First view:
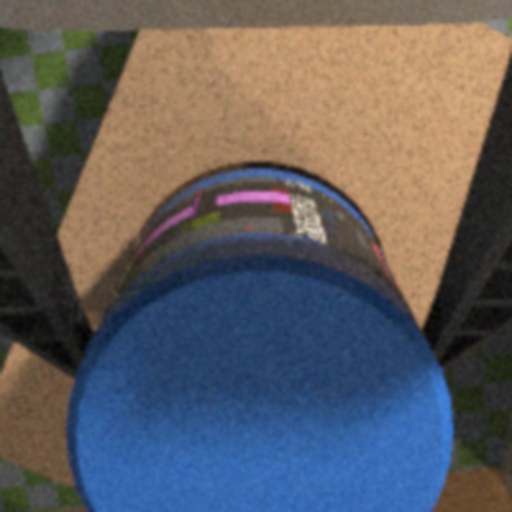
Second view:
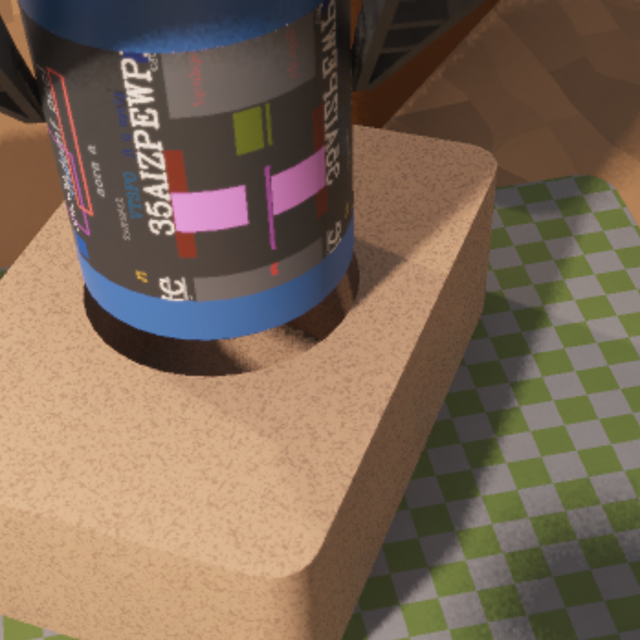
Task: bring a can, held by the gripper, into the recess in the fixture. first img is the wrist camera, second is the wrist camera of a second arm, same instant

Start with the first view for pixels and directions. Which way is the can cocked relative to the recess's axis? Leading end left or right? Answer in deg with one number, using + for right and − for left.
0
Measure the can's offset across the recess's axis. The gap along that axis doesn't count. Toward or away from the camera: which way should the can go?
Away from the camera
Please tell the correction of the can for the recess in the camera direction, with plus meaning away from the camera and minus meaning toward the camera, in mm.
+1 mm
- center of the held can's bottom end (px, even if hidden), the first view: (257, 300)
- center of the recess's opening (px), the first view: (257, 295)
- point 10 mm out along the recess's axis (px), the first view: (257, 307)
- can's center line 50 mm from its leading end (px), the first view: (258, 373)
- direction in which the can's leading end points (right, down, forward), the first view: [0.00, -0.37, 0.93]
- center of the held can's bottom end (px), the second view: (217, 253)
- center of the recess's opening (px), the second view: (220, 279)
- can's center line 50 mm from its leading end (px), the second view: (192, 52)
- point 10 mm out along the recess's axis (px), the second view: (216, 245)
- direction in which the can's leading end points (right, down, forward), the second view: [0.06, 0.62, 0.78]
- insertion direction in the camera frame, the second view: [0.06, 0.62, 0.78]
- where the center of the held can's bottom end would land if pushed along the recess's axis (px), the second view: (221, 283)
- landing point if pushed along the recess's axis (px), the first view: (257, 290)
